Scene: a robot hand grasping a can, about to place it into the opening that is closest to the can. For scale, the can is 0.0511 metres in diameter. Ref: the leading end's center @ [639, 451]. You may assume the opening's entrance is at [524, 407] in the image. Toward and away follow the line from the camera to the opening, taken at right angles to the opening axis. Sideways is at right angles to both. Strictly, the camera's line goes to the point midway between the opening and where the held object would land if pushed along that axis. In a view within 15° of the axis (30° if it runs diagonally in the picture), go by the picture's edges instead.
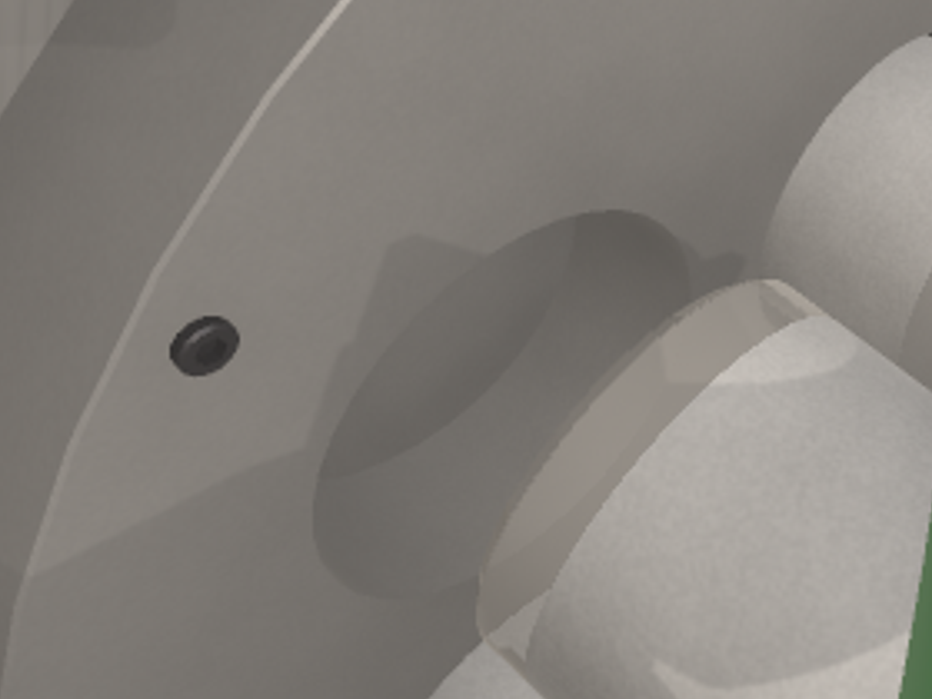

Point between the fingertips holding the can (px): [868, 588]
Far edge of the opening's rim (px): [604, 473]
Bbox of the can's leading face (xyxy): [478, 283, 773, 621]
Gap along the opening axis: 19.7 mm
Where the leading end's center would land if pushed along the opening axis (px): [530, 357]
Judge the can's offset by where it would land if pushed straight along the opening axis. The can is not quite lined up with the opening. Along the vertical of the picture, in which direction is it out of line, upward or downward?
Upward
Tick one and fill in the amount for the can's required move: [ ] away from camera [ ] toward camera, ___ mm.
Away from camera, 6.8 mm
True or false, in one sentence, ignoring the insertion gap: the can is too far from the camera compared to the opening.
False, it is not too far from the camera.
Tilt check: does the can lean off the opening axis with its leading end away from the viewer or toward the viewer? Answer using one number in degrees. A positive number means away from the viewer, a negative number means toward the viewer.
-8
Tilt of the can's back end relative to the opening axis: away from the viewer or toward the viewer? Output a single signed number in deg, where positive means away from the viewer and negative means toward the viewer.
+8
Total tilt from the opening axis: 8°
